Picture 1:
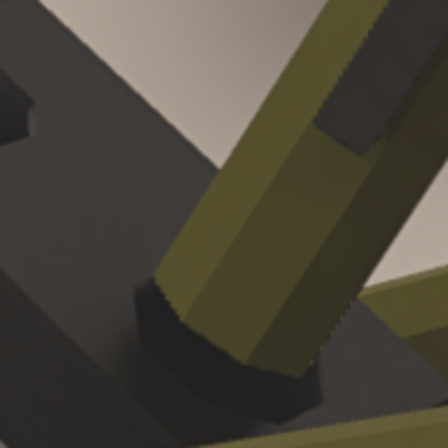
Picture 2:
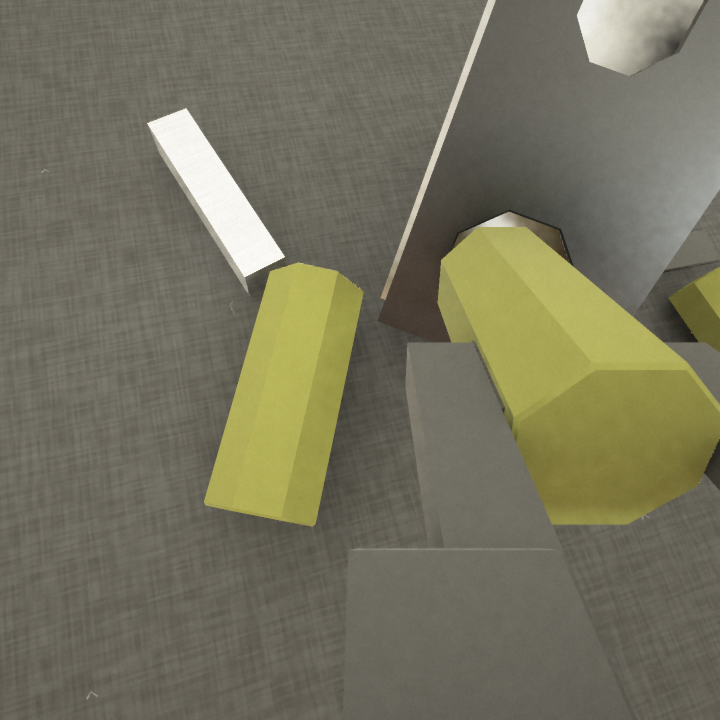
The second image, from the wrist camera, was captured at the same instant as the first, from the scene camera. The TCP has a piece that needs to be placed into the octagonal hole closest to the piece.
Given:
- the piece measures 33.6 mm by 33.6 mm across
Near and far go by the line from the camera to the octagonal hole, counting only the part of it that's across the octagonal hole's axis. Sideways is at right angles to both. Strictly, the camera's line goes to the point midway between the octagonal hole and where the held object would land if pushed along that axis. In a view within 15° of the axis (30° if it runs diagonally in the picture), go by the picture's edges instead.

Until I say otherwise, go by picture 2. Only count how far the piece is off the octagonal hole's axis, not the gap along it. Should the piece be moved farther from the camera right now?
Yes
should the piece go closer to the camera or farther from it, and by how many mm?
farther from the camera, 2.7 mm
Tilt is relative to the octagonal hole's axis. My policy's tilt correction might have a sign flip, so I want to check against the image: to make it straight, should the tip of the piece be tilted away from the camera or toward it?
The tip should be tilted away from the camera.
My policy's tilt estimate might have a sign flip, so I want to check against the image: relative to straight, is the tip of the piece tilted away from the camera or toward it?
The tip is tilted toward the camera.
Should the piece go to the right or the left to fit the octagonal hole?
It should go to the right.
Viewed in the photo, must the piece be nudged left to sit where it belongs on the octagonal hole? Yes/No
No
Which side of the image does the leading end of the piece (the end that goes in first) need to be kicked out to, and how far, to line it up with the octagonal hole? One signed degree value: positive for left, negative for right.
-11°
